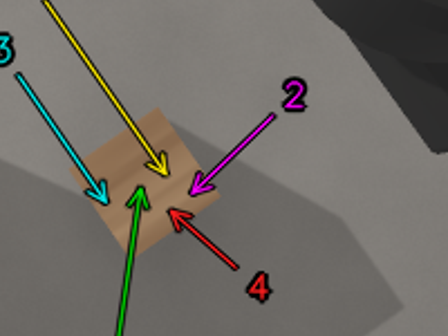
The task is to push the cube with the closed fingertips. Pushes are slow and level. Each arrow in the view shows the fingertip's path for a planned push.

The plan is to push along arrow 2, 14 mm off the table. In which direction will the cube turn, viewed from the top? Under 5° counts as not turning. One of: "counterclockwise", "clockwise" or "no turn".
clockwise
